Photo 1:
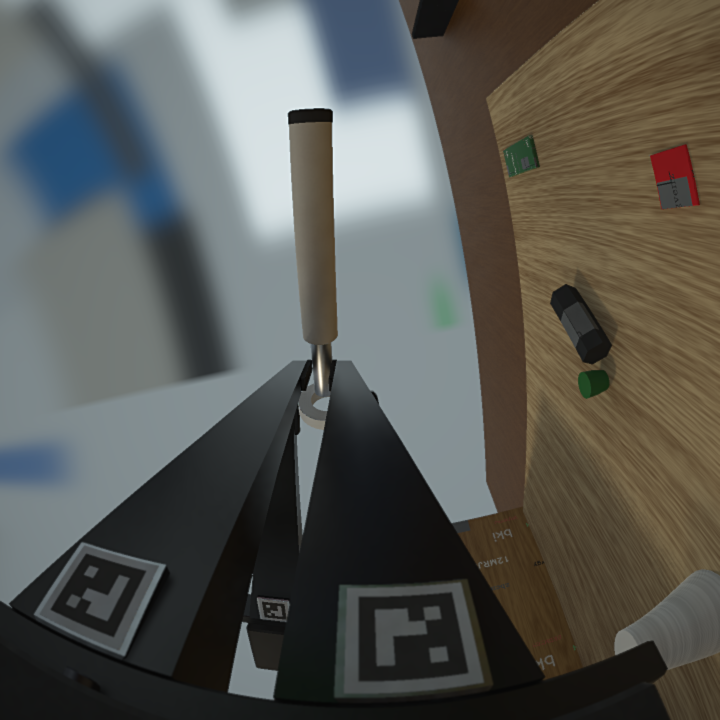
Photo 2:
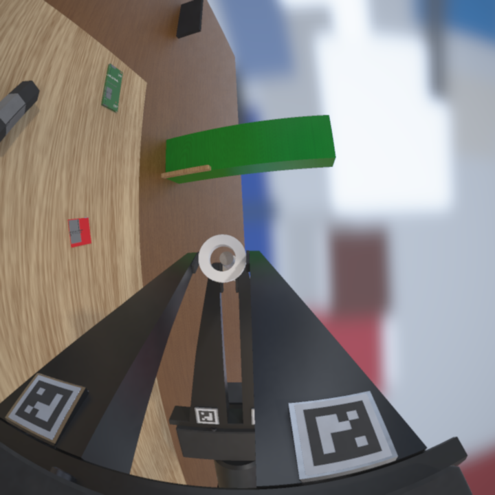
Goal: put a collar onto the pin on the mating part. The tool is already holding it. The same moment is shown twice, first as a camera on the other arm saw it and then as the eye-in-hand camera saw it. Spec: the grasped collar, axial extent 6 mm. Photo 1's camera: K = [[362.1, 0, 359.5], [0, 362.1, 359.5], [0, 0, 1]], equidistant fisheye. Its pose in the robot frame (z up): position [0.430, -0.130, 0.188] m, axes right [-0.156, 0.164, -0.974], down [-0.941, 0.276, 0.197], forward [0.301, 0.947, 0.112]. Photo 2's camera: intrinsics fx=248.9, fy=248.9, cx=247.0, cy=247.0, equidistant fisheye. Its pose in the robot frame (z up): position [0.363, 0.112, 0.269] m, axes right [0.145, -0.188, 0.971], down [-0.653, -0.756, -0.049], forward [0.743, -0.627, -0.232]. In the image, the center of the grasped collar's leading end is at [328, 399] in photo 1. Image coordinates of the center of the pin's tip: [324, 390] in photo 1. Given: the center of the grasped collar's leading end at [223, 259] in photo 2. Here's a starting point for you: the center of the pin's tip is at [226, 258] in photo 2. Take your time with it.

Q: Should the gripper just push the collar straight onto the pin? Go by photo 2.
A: Yes. It's lined up and straight, so push it straight on.
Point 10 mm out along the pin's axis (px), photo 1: [325, 407]
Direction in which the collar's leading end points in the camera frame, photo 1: [0.00, -0.82, -0.58]
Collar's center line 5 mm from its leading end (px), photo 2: [222, 257]
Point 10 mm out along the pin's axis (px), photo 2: [224, 255]
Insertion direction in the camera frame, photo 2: [0.01, 0.20, 0.98]
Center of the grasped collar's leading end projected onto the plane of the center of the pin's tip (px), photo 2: [223, 260]
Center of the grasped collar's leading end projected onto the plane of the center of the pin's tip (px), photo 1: [328, 392]

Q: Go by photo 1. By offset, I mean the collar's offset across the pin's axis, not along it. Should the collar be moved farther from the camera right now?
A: Yes

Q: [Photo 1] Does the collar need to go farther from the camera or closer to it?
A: Farther from the camera, by 1.4 mm.
